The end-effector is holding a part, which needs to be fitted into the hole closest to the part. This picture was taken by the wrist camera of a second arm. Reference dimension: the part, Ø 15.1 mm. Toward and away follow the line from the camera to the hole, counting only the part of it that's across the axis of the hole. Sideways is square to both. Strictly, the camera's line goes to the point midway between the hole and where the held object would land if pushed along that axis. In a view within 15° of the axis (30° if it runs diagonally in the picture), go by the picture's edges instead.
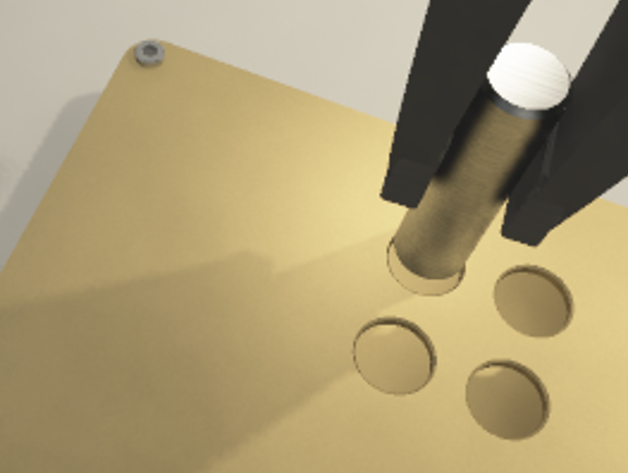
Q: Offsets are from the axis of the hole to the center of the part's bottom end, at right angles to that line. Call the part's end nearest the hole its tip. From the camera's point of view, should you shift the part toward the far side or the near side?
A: The near side
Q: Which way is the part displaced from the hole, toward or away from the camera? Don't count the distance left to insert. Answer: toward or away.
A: away
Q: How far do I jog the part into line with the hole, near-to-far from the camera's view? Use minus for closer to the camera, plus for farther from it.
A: -2 mm
